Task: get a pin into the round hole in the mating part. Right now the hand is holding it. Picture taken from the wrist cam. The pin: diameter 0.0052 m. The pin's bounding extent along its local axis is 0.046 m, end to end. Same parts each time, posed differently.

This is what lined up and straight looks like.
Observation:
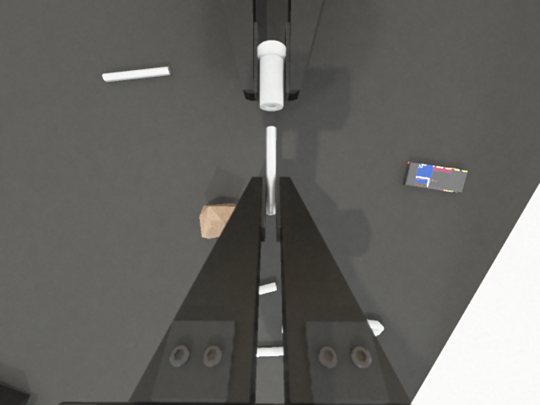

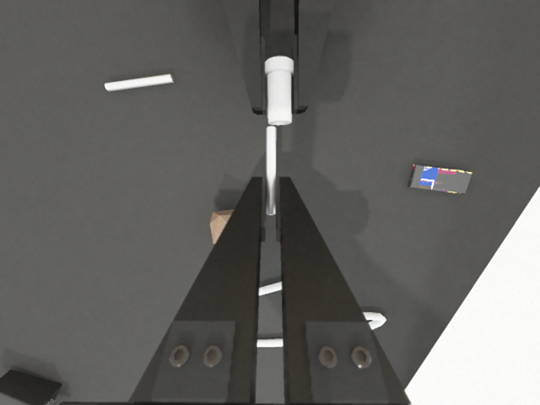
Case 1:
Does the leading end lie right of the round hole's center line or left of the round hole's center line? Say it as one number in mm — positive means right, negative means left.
-4.5

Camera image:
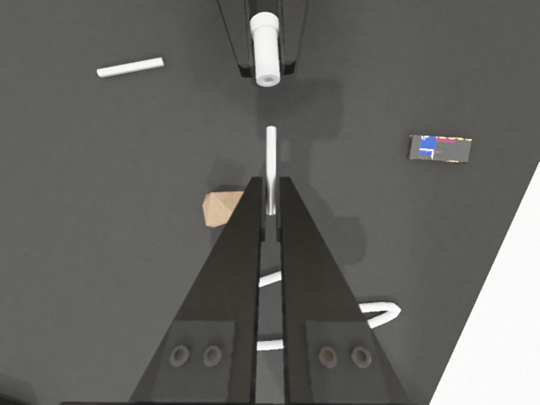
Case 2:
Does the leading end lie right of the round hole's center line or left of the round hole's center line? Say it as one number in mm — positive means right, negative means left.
-0.1
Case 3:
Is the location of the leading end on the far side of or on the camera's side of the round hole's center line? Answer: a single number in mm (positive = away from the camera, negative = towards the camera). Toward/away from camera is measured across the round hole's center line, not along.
1.4

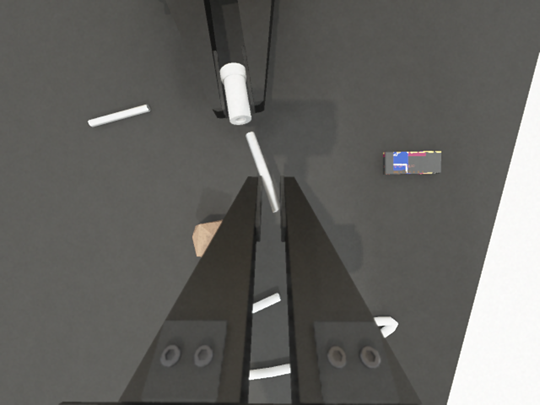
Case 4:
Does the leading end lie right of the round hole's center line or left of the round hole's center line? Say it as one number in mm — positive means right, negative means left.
3.9
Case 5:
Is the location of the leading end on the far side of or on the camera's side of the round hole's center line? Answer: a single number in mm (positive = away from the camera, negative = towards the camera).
-2.3

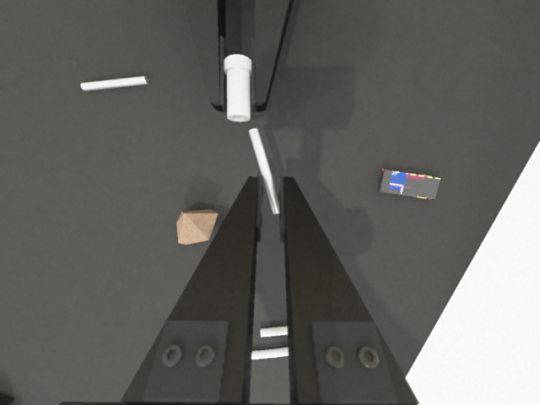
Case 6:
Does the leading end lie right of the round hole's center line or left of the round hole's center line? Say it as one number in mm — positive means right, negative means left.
7.6
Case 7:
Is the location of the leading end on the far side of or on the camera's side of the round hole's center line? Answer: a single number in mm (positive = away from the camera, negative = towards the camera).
-3.3

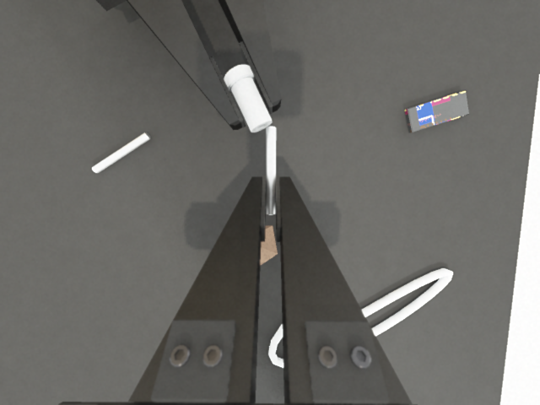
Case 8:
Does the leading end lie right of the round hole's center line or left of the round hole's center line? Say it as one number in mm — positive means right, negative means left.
4.3
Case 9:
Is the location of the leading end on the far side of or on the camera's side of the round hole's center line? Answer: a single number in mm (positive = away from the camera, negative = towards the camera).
2.3

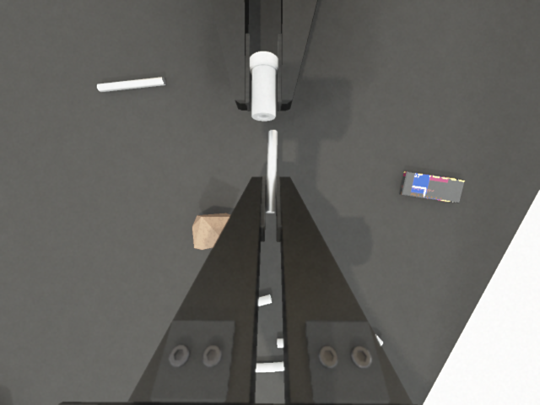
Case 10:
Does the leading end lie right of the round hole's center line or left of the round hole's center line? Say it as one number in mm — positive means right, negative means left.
5.2
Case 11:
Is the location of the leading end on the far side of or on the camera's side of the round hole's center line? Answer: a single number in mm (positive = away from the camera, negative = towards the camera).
9.1

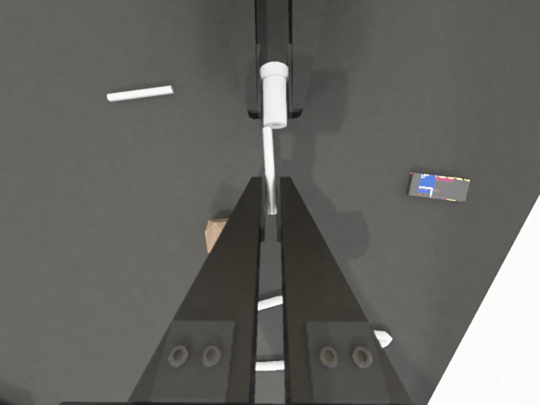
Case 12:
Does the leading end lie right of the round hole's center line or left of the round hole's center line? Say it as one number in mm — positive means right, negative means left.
-4.3
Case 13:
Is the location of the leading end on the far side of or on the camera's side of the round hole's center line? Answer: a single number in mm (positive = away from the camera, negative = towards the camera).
0.2
